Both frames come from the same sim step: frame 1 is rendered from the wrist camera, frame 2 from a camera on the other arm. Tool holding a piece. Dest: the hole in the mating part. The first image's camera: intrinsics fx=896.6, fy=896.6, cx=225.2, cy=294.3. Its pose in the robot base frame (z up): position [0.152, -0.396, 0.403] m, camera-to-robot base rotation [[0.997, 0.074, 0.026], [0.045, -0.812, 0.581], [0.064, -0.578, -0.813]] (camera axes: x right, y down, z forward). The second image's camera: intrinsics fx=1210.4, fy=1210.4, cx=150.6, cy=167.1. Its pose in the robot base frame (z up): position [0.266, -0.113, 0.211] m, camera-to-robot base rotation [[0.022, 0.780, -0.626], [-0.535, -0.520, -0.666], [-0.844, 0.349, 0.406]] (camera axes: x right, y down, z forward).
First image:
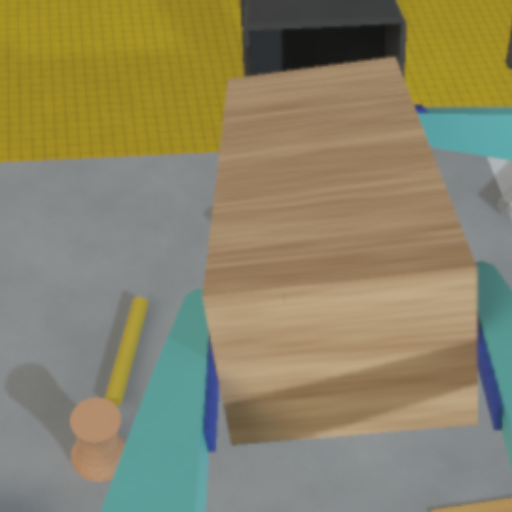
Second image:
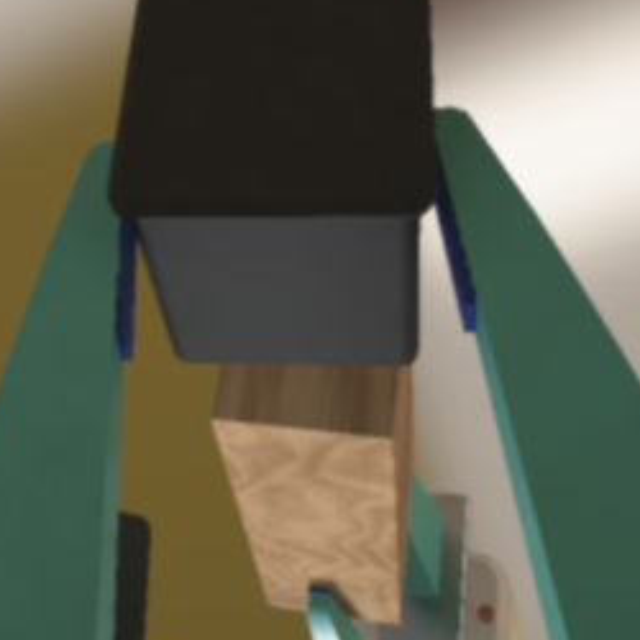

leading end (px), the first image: [316, 126]
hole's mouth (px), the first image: [324, 81]
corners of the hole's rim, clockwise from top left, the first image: [248, 30], [401, 23], [396, 130], [253, 136]
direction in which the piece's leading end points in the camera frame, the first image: [0.04, -0.53, 0.85]
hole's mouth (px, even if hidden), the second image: [299, 231]
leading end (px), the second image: [314, 320]
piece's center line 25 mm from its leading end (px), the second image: [325, 396]
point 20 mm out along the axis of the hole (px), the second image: [309, 310]
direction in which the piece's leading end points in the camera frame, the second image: [-0.17, -0.59, -0.79]
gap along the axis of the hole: 28.4 mm
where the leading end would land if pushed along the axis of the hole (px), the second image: [300, 210]
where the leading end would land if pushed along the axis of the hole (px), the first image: [311, 82]
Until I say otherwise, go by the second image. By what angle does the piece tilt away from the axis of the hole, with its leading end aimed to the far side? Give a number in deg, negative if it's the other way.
0
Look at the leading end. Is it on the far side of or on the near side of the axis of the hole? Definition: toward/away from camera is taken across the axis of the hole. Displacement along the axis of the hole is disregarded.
far side
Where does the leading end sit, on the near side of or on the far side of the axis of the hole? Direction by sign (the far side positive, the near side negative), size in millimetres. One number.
3.1
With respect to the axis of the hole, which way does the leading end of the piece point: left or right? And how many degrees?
0°
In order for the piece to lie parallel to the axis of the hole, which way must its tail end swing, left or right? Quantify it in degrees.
0°
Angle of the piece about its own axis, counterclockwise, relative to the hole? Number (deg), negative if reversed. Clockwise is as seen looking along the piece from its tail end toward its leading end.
5
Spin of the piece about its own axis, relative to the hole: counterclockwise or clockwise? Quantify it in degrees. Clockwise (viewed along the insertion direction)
counterclockwise, 5°
